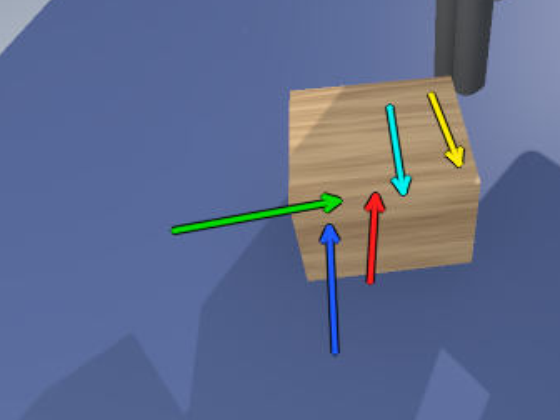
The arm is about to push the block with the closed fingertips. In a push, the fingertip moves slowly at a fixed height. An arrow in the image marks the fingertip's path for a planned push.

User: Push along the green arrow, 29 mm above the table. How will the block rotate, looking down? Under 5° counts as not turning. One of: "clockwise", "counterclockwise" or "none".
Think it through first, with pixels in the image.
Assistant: The push goes from [173, 230] to [338, 200].
In the image, it goes mostly right.
The center of mass is at [380, 176]. Projected to the push's height, it's at [378, 151].
The push's line passes below the center of mass.
Pushing right, below the center of mass, turns it counterclockwise.
Answer: counterclockwise
